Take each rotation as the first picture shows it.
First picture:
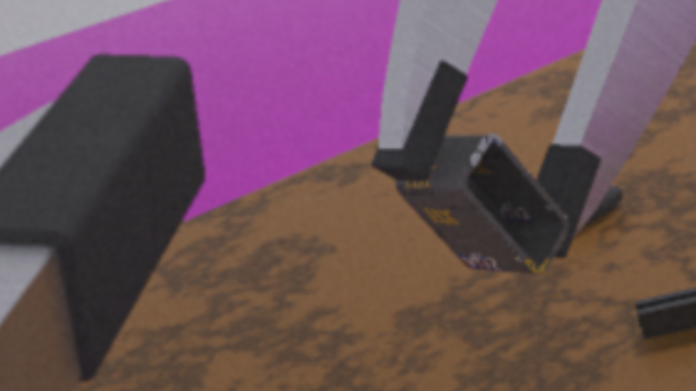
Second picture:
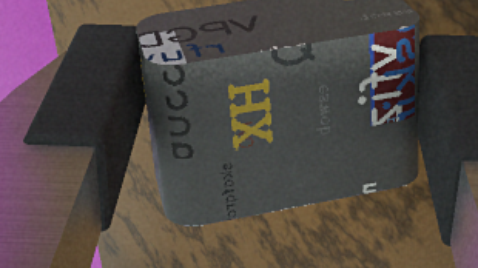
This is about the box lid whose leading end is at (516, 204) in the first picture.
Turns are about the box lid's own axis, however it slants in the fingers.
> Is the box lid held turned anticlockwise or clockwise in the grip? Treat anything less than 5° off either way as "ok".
clockwise
